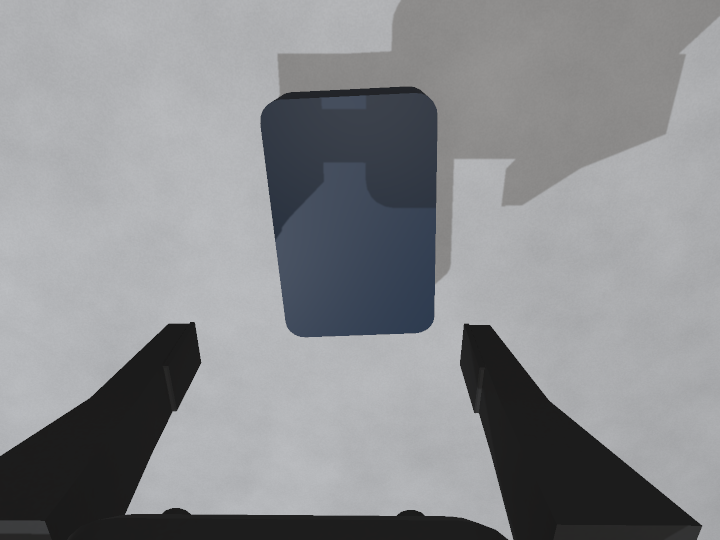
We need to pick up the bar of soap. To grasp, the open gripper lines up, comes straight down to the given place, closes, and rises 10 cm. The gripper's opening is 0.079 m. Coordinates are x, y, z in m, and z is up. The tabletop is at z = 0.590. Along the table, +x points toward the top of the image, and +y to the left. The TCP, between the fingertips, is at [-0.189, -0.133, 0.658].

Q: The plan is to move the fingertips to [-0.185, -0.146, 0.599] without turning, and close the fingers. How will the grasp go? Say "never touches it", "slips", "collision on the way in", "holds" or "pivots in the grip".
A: holds
